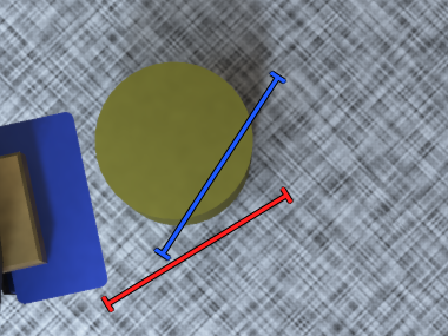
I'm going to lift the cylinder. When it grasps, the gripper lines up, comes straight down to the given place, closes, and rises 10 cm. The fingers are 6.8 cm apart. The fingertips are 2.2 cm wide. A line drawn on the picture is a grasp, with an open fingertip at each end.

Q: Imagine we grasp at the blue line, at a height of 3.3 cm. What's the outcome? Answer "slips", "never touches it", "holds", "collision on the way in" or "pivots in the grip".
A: holds
